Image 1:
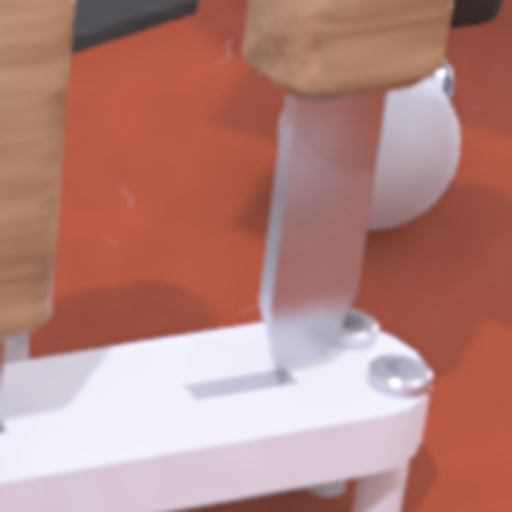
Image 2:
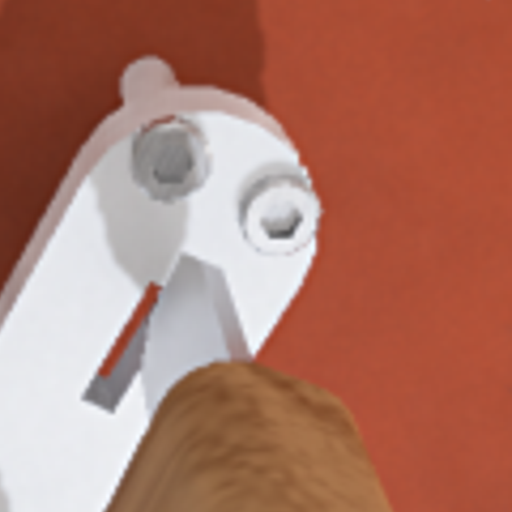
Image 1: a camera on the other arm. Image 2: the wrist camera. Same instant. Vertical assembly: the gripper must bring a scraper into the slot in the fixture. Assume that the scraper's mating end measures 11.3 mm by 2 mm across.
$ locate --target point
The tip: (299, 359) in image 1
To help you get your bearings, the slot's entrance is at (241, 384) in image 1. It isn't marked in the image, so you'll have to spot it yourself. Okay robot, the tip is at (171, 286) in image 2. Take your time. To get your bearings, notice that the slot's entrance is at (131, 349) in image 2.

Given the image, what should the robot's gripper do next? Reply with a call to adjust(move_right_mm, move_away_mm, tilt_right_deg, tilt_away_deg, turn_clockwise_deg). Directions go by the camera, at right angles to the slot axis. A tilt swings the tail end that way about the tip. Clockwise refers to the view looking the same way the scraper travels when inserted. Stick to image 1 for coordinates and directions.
adjust(-5.8, -4.3, 0, 0, 5)
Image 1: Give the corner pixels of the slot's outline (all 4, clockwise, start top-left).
(181, 384), (284, 367), (300, 383), (196, 401)
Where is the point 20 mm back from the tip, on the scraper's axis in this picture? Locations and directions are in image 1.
(322, 197)
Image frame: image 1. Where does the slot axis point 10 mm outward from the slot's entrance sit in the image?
(250, 304)
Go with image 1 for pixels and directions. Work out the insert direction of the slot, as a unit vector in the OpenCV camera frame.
[0.00, 0.90, 0.44]
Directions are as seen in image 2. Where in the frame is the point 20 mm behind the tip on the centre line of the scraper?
(197, 390)
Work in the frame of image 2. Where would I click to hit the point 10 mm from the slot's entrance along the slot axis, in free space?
(140, 400)
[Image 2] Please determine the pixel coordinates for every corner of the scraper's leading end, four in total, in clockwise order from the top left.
(182, 251), (193, 255), (160, 320), (149, 316)
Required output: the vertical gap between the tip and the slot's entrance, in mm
1.7
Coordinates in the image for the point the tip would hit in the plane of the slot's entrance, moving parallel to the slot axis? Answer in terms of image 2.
(169, 278)
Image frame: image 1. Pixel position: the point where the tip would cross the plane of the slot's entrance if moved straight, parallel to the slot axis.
(298, 372)
